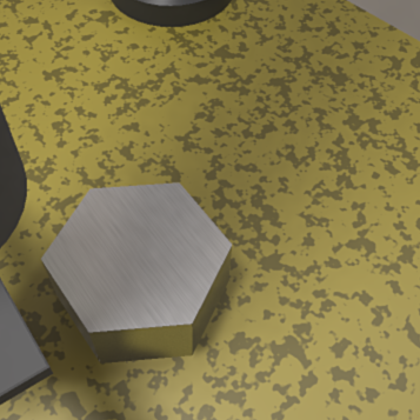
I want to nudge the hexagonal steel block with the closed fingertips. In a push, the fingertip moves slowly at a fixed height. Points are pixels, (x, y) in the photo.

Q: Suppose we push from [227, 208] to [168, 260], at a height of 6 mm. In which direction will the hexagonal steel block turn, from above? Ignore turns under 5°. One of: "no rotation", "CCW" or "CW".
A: no rotation
